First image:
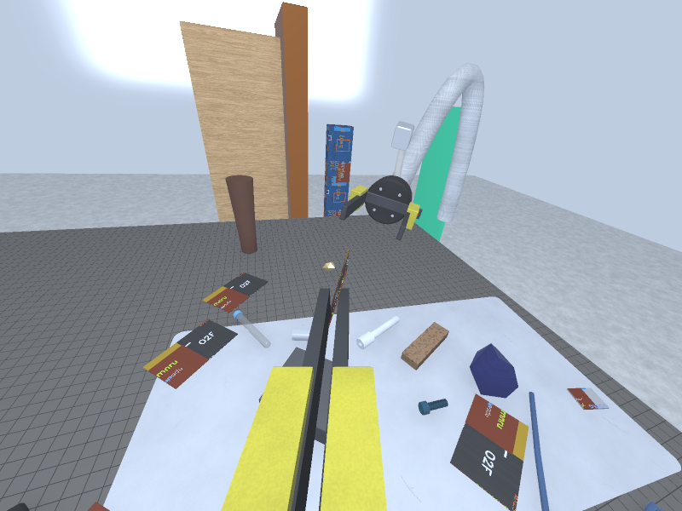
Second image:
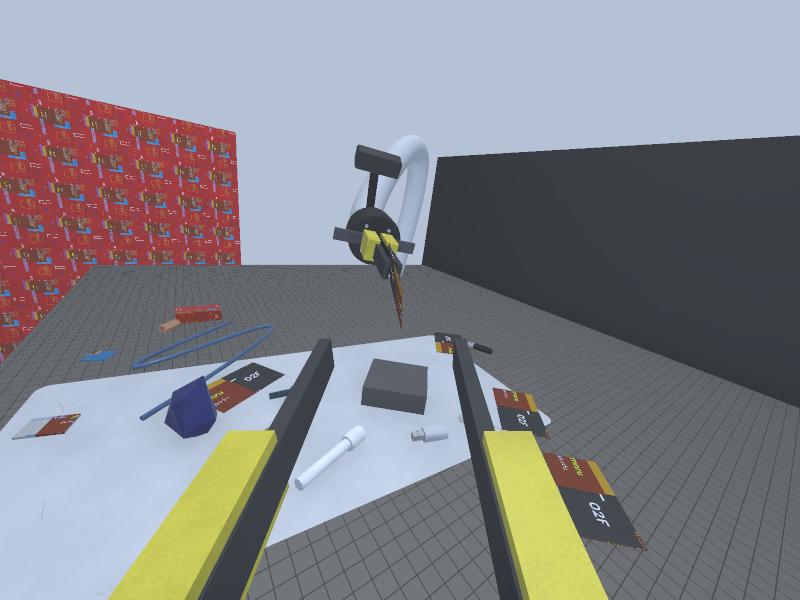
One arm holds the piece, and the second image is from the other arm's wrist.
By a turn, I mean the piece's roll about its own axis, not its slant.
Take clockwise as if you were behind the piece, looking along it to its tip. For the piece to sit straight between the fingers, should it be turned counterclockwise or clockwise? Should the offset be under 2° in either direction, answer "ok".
Counterclockwise
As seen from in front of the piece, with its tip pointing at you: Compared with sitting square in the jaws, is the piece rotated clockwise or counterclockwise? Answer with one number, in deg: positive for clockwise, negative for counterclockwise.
-18
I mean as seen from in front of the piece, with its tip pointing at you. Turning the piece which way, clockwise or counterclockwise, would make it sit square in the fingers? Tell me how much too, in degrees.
Clockwise, 18°
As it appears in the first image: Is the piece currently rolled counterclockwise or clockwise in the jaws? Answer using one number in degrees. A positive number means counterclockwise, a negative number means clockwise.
-18
